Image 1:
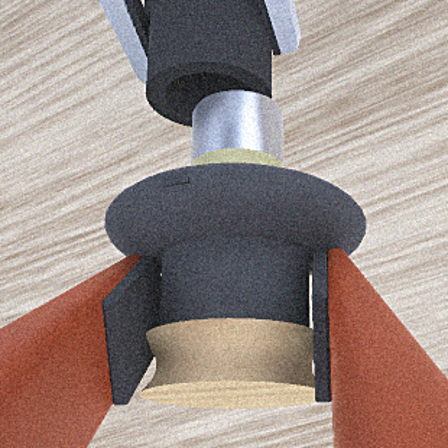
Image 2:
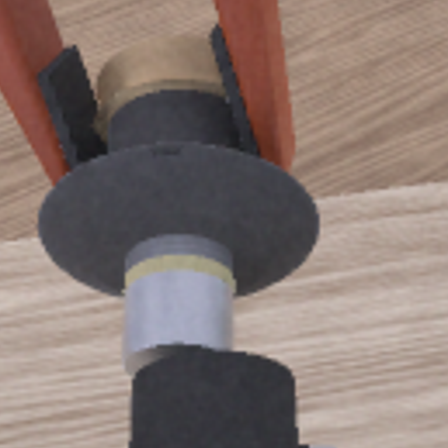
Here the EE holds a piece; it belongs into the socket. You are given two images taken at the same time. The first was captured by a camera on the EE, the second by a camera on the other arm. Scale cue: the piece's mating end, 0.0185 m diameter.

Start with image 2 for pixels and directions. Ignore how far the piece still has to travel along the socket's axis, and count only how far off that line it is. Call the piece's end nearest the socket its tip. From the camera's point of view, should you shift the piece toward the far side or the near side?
The near side

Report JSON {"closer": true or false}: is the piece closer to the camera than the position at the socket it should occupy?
{"closer": false}

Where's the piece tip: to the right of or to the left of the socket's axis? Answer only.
left
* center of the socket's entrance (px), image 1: (209, 98)
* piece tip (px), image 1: (238, 113)
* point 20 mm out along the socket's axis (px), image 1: (206, 186)
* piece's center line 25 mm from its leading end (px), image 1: (236, 227)
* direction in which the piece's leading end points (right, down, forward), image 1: [0.00, -0.94, 0.34]
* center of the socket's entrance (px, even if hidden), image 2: (213, 384)
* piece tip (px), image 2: (178, 366)
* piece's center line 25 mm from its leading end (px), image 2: (179, 234)
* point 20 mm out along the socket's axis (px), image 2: (212, 273)
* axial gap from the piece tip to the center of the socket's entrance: 4.0 mm
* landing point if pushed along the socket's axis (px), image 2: (177, 389)
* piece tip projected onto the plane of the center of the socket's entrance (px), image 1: (238, 96)
